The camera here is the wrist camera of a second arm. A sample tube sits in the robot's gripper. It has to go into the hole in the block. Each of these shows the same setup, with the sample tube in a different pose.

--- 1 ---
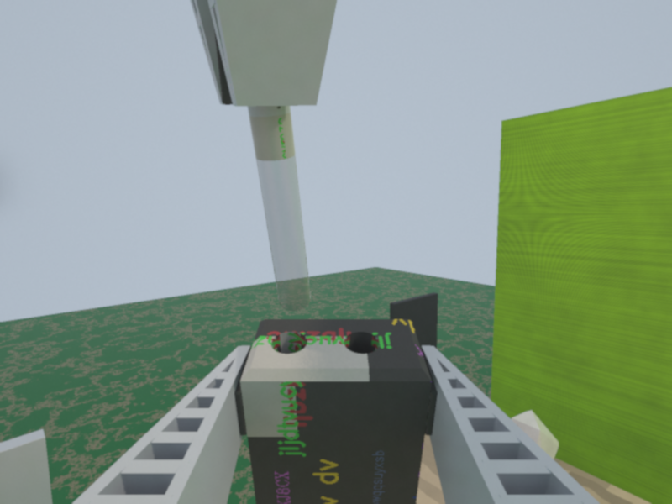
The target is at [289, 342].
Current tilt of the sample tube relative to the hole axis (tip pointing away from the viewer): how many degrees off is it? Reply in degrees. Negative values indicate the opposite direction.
5
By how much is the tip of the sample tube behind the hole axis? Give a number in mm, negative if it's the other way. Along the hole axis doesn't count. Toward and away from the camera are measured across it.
0.6
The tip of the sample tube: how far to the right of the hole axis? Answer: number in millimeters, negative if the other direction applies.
2.1
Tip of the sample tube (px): [295, 302]

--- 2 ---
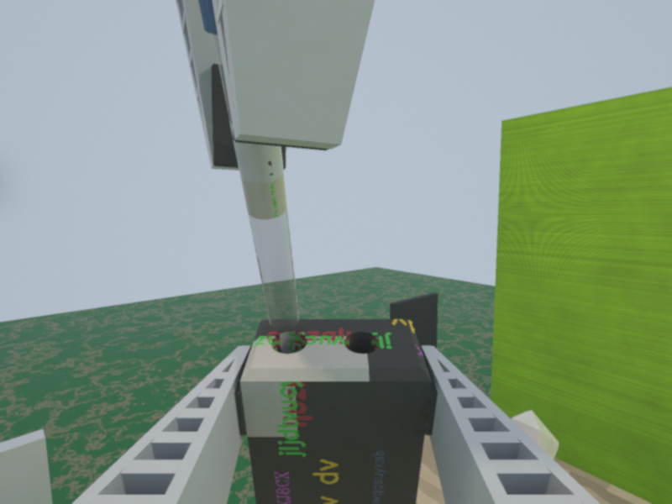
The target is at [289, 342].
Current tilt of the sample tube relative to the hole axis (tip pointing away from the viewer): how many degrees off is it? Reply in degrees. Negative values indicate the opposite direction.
19
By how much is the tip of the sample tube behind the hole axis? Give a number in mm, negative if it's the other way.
4.9
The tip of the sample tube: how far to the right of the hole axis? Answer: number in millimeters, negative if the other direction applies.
-1.0
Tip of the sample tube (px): [284, 320]

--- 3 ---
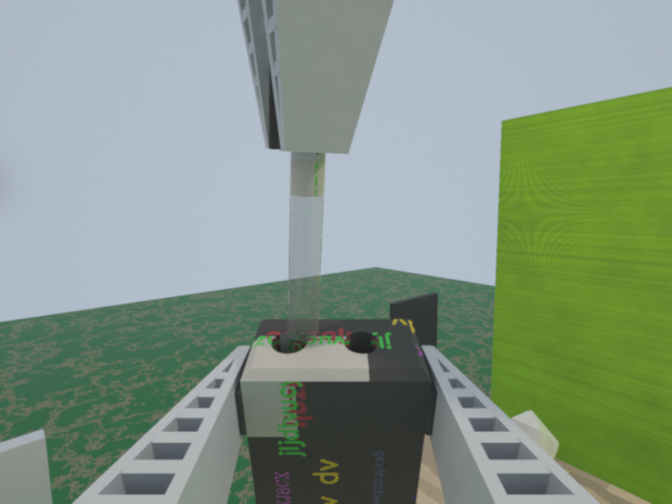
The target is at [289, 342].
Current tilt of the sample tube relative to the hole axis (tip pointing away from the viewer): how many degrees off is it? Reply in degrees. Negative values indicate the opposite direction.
-6
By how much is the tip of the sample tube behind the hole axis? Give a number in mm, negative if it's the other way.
0.9
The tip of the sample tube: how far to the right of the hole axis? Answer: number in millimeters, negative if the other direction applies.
3.6
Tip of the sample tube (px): [302, 334]

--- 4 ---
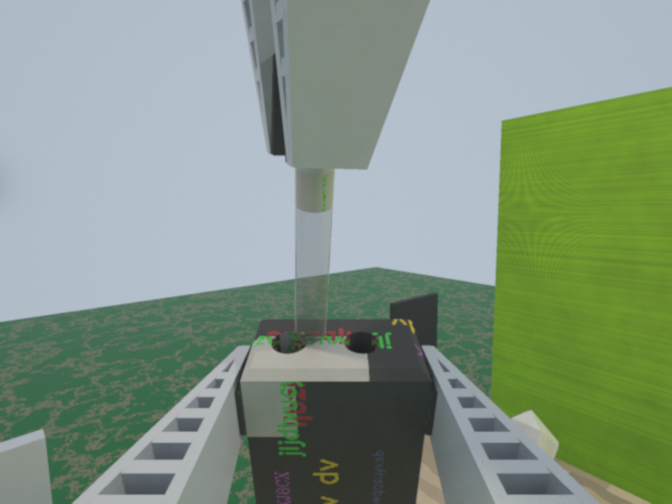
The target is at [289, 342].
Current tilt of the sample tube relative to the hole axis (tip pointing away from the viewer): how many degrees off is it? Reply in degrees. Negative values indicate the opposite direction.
8
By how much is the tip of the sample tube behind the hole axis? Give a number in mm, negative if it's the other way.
0.9
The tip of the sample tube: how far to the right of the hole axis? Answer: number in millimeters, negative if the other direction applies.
5.7
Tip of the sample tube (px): [310, 333]

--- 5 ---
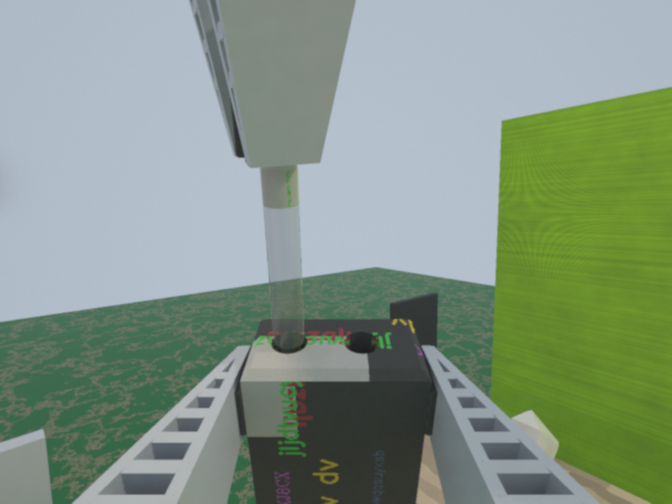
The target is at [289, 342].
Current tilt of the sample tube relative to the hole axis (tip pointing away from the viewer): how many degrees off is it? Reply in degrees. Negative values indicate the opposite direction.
0
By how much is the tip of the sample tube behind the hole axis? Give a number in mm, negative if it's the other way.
0.0
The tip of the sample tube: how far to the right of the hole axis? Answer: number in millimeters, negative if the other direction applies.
0.0
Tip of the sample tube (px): [289, 340]

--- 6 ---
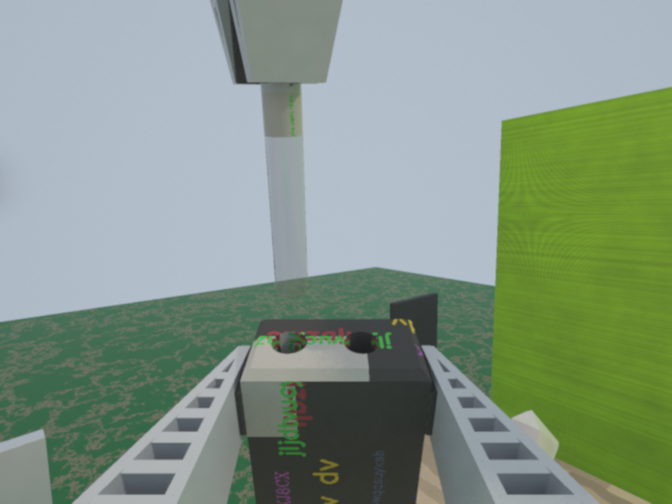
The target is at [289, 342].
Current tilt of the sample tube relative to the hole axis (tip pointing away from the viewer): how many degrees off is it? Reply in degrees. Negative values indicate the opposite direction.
0
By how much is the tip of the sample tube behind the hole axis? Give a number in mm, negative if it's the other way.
0.3
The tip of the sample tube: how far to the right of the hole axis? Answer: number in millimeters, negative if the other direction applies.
1.4
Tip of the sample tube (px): [292, 290]

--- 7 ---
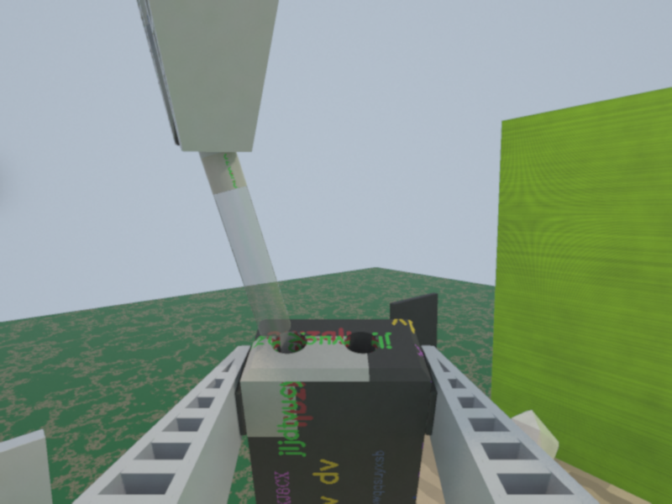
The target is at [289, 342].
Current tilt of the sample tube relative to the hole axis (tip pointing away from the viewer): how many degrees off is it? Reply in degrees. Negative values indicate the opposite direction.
-12
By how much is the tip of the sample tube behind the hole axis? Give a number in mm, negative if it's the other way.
-0.7
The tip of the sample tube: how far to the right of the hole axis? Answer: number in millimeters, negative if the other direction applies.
-3.1
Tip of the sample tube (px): [276, 331]

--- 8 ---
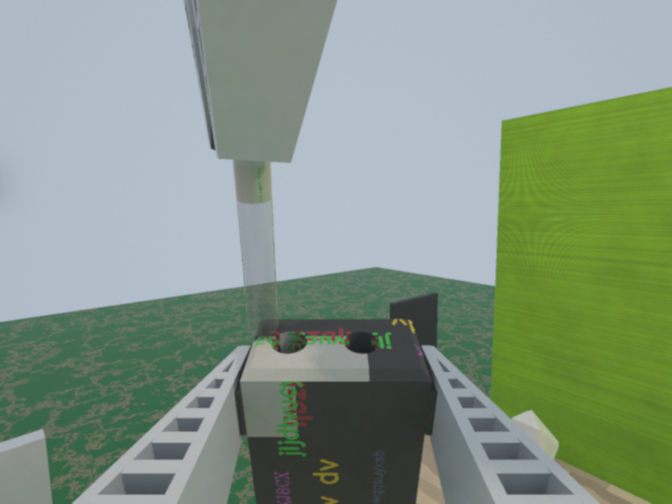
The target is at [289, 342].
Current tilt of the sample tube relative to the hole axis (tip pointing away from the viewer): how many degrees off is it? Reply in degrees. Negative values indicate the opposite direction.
4
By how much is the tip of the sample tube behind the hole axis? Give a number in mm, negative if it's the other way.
5.9
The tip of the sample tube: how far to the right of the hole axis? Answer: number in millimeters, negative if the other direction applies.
-6.6
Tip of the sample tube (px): [263, 328]
